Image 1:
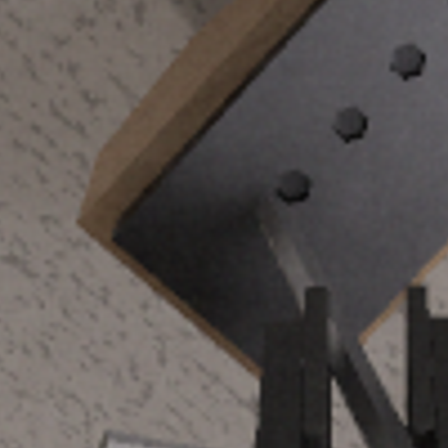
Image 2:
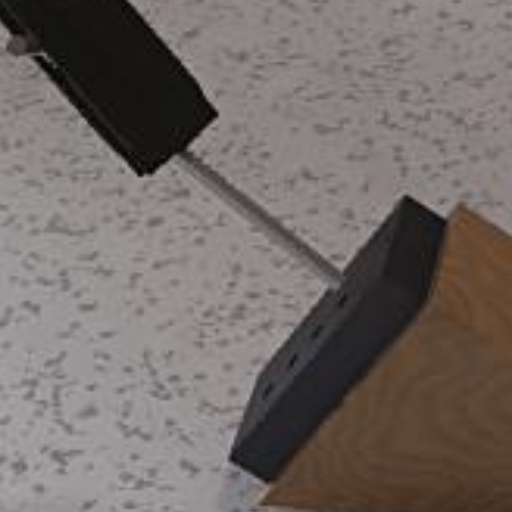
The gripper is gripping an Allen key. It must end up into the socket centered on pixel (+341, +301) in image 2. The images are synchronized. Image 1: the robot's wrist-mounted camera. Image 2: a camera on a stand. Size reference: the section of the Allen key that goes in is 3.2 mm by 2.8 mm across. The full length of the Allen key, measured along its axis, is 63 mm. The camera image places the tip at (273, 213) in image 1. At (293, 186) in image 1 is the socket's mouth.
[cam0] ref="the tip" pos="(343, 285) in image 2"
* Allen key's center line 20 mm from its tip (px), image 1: (312, 290)
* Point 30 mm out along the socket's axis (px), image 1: (306, 258)
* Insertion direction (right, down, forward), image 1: [-0.06, -0.22, 0.97]
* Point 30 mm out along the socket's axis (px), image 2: (182, 200)
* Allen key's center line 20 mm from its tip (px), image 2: (244, 205)
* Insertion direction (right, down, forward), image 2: [0.83, 0.54, 0.10]
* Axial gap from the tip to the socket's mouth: 1.5 mm
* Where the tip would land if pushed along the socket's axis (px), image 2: (351, 290)
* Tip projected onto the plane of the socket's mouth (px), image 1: (272, 209)
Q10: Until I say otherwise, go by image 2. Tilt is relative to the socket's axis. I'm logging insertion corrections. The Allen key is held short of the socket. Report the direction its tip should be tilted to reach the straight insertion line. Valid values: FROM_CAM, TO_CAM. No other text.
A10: FROM_CAM
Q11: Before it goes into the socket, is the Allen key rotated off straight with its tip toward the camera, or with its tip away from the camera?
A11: It's rotated with its tip toward the camera.
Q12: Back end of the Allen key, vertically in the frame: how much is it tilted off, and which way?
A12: 6°, up
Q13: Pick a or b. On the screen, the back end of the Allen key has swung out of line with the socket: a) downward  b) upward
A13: b
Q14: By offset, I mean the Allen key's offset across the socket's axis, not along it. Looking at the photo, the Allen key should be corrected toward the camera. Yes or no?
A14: No
